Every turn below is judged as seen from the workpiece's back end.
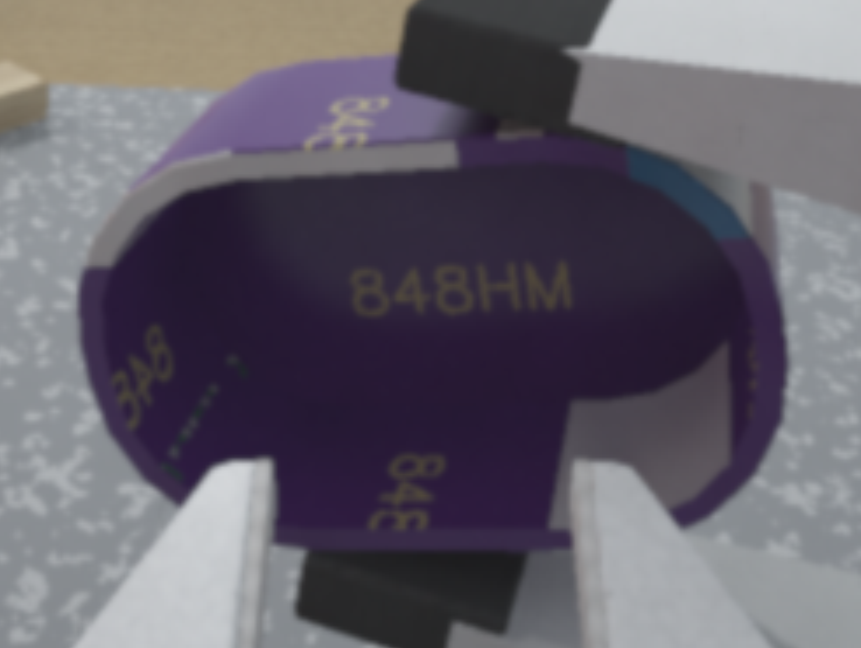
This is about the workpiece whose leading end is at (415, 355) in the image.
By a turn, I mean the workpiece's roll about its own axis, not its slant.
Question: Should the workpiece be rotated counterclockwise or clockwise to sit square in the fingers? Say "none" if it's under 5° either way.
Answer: counterclockwise

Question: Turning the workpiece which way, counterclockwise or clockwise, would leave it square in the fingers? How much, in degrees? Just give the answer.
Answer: 19° counterclockwise

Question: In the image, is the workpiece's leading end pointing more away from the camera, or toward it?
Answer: toward
